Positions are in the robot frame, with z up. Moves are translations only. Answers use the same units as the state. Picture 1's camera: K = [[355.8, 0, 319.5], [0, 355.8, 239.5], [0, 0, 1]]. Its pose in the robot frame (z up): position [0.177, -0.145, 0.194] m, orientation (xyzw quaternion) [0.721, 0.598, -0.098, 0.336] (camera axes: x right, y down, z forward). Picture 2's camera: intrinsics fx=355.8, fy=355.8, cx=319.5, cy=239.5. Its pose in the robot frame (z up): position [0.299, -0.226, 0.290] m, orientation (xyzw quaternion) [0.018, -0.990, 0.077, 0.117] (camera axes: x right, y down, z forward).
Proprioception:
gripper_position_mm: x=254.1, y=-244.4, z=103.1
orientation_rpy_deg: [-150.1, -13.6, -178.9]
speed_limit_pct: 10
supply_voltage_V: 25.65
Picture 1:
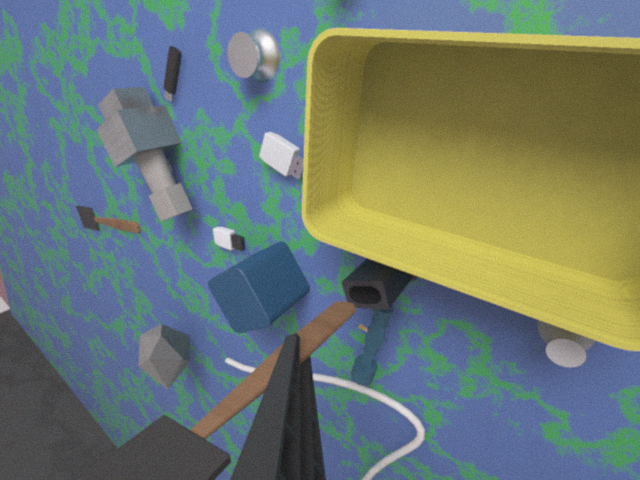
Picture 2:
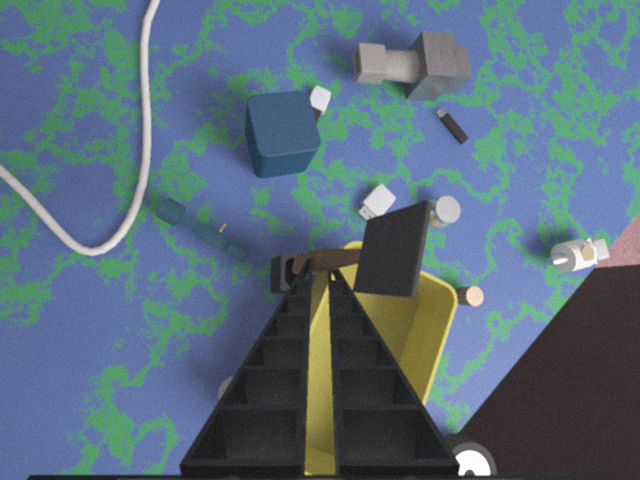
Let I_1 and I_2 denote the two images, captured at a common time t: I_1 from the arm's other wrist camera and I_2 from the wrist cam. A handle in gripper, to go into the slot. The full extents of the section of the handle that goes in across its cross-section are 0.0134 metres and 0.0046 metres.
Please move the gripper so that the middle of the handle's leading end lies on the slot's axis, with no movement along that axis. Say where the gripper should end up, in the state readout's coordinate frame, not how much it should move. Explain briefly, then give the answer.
Now at x=254.1, y=-244.4, z=103.1
Move by x=-0.2, y=4.5, z=0.0
x: 254.1 - 0.2 = 253.9
y: -244.4 + 4.5 = -239.9
z: 103.1 + 0.0 = 103.1
Answer: x=253.9, y=-239.9, z=103.1
